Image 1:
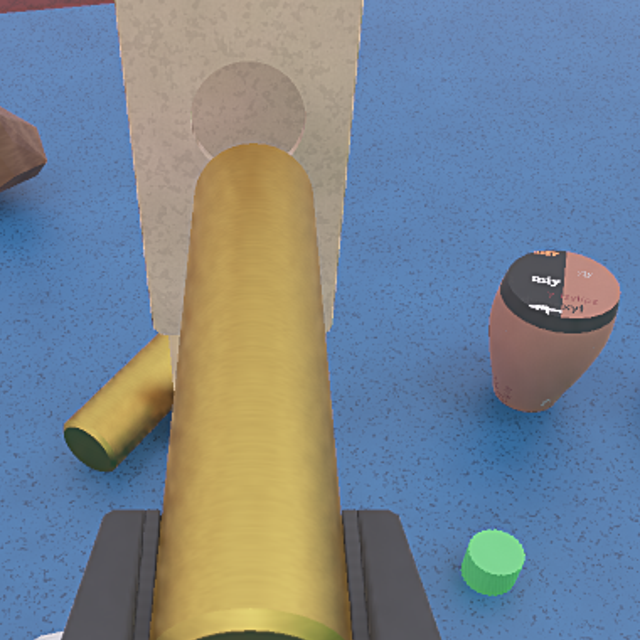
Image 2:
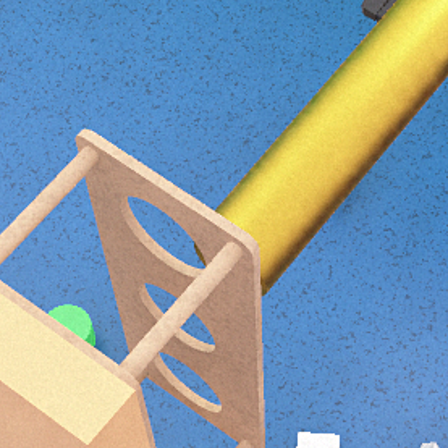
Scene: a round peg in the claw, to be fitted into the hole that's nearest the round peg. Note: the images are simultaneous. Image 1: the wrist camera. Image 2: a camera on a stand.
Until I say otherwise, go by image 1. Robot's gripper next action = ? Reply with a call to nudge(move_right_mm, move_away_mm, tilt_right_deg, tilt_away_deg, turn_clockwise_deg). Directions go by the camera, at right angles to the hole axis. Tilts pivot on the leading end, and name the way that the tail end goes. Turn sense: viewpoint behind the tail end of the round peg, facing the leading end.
nudge(-1.5, -8.0, 0, 3, 0)

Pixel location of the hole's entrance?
(248, 120)

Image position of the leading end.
(253, 197)

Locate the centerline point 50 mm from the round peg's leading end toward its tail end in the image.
(252, 320)

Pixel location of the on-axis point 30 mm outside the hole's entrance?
(247, 184)

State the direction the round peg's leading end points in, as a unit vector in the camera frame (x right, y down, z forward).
[0.01, -0.75, 0.66]

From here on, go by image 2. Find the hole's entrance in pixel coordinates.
(182, 311)

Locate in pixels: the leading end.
(225, 269)

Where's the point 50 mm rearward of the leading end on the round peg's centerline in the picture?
(321, 156)

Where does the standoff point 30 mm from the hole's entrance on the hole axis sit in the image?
(243, 241)

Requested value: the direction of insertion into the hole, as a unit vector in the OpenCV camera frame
[-0.61, 0.73, -0.30]

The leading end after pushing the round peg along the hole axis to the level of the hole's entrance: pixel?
(180, 320)

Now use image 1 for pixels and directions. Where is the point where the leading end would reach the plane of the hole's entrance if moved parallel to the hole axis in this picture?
(253, 150)

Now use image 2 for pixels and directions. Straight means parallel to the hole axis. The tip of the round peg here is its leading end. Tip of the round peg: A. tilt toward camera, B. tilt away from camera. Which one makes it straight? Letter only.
A

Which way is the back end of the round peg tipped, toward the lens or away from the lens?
Toward the lens
